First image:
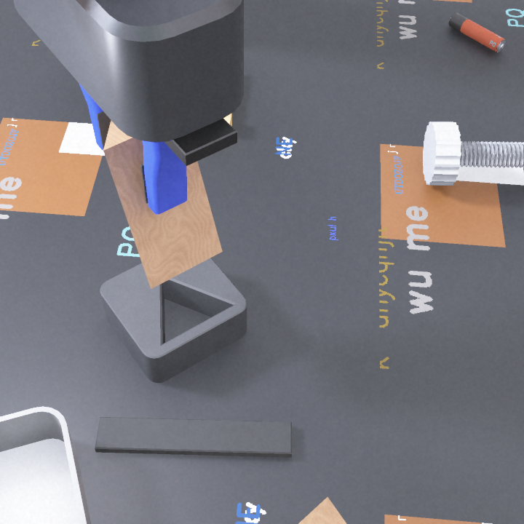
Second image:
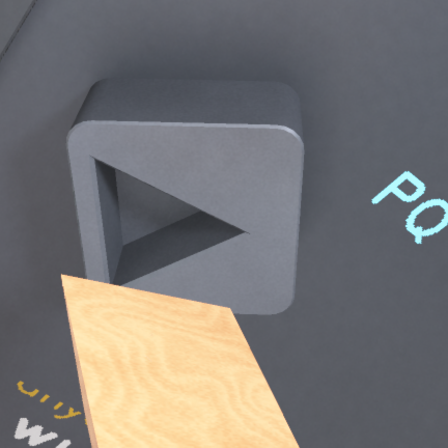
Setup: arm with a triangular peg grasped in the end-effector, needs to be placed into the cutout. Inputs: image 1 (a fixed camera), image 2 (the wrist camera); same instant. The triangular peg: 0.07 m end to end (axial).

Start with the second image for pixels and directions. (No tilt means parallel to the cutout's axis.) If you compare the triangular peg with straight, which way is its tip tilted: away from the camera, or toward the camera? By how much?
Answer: Away from the camera, 5.9 degrees
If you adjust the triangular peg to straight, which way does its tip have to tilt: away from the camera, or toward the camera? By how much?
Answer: Toward the camera, 5.9 degrees
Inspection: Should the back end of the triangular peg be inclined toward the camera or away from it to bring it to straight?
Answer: The back end should be inclined 5.9° away from the camera.
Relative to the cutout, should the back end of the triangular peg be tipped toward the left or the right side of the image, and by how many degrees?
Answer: Toward the left side, 21.1 degrees
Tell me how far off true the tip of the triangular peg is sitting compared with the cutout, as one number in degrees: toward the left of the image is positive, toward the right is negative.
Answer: 21.1°
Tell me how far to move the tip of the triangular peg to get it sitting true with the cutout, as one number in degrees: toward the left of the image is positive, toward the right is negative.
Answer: -21.1°
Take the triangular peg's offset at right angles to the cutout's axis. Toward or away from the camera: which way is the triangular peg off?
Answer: Toward the camera
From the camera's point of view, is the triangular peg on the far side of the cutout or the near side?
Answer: The near side
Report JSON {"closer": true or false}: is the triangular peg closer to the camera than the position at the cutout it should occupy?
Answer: {"closer": true}
